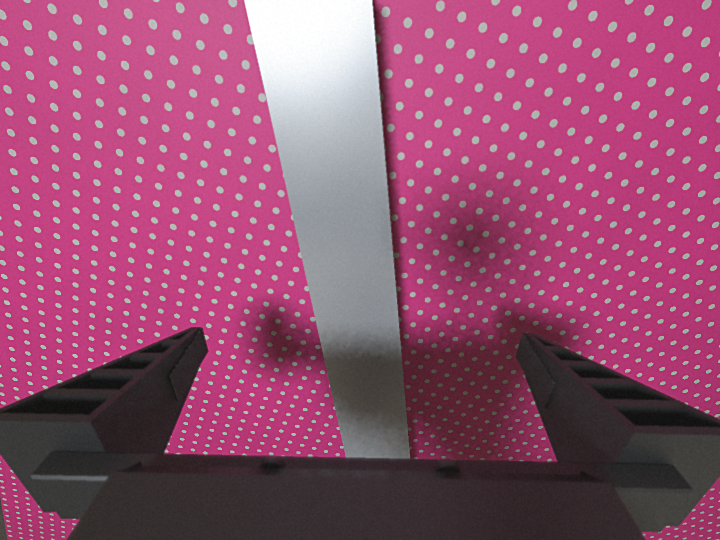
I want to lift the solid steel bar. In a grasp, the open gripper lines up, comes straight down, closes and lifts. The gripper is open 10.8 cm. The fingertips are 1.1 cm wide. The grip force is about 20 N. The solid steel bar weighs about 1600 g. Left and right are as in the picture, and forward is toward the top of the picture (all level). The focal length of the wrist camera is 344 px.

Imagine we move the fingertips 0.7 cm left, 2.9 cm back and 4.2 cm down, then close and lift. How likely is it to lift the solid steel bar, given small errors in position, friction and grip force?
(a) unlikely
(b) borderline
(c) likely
b

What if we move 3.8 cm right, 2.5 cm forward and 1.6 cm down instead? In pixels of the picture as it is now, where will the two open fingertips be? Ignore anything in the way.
[317, 256] and [626, 261]

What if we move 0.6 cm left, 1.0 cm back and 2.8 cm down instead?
[223, 314] and [474, 319]

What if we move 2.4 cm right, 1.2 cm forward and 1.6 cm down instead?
[281, 285] and [574, 290]

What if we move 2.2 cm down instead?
[226, 304] and [496, 309]
